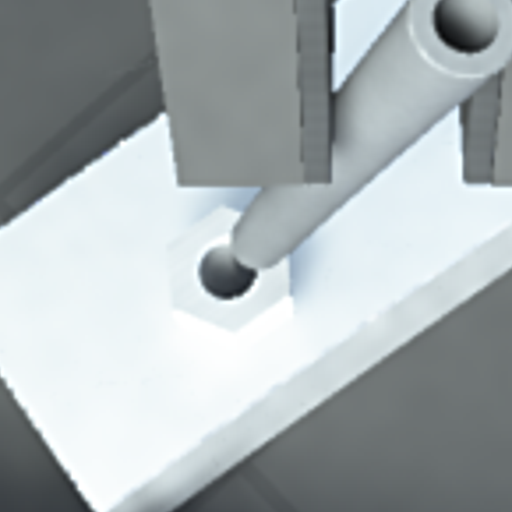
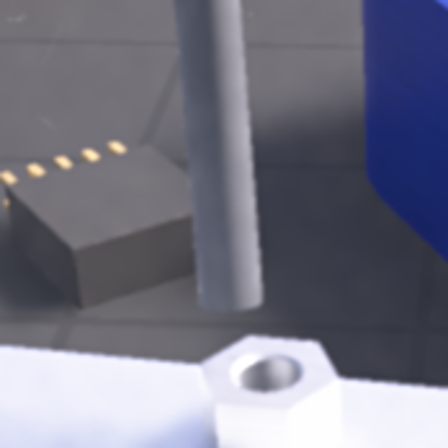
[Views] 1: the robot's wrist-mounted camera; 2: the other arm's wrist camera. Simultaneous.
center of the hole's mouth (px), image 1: [227, 269]
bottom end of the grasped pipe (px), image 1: [260, 240]
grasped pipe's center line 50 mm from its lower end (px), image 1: [348, 144]
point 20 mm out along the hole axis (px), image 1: [210, 215]
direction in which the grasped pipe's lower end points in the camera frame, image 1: [-0.21, -0.07, 0.98]
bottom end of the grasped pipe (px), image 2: [231, 302]
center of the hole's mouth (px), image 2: [267, 372]
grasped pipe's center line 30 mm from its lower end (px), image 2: [209, 29]
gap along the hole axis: 7.7 mm
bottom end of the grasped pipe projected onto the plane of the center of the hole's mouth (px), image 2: [235, 361]
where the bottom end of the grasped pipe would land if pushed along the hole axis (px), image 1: [264, 259]
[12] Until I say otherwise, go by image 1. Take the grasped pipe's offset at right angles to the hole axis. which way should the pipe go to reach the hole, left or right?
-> left
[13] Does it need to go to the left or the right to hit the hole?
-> left
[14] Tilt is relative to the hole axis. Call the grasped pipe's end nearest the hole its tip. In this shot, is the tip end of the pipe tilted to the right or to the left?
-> It's tilted to the left.
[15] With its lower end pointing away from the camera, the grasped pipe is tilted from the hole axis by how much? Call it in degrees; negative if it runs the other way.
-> +12
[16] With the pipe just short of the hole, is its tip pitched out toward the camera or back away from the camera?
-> Back away from the camera
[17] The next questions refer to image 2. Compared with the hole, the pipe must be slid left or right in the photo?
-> Right
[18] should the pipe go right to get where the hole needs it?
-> yes
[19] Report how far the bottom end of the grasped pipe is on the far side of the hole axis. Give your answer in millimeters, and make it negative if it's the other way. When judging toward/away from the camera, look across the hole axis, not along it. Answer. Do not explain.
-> +2.8
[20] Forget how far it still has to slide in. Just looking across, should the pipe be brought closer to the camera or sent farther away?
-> closer
